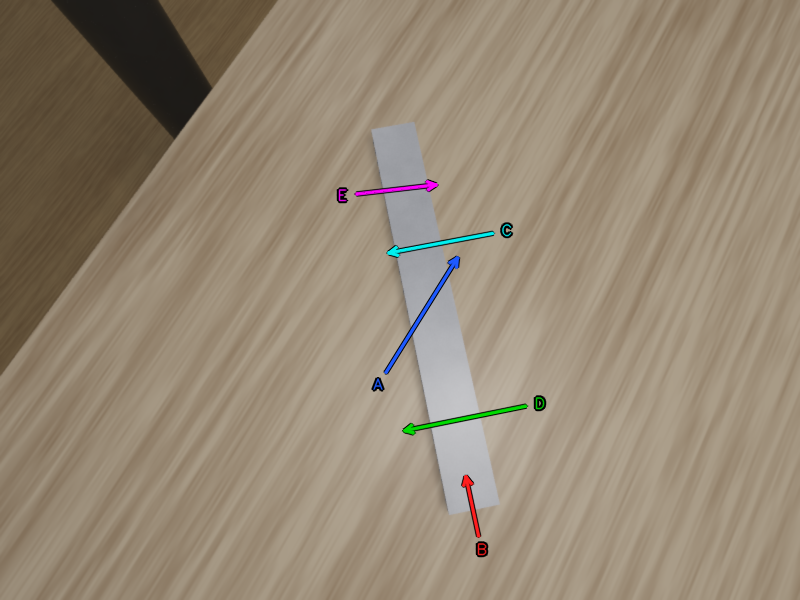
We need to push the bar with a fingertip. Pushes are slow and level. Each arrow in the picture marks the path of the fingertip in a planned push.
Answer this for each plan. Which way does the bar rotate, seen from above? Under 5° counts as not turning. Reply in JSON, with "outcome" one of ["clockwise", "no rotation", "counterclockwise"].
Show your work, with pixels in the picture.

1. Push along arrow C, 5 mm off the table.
Center of mass: (429, 302)
Path: (492, 233) to (389, 252)
Looking along the push, its line passes 42 mm right of the center of mass.
Pushing on the right turns it counterclockwise.
Answer: {"outcome": "counterclockwise"}
